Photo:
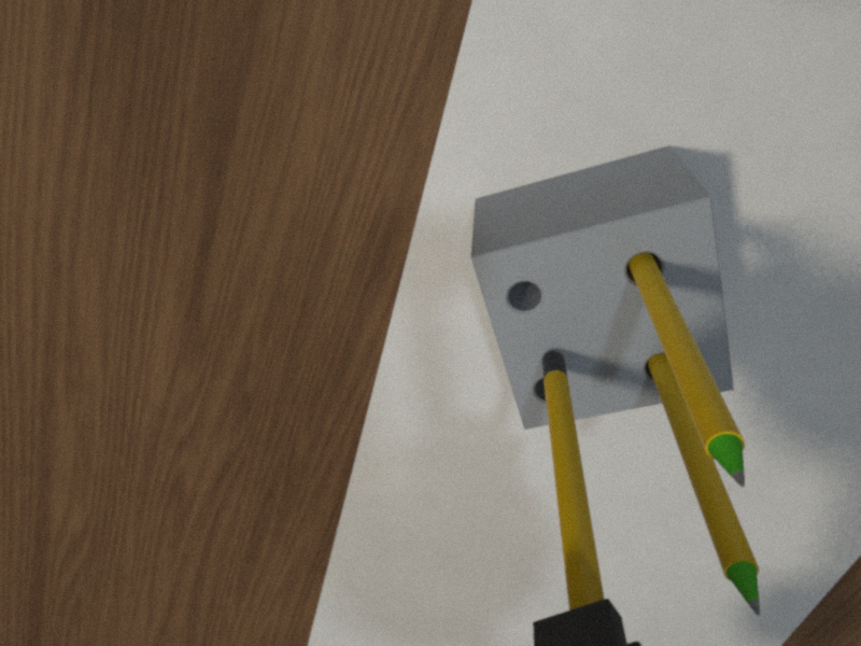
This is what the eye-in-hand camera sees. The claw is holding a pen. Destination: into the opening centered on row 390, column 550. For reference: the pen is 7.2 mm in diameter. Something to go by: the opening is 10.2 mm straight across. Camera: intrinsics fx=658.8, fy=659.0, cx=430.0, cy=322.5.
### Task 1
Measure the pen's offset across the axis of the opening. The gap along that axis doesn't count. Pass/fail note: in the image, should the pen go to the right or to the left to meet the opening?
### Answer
To the left

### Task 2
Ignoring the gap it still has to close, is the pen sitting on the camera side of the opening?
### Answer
Yes

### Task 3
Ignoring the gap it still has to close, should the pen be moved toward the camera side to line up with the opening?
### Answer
No
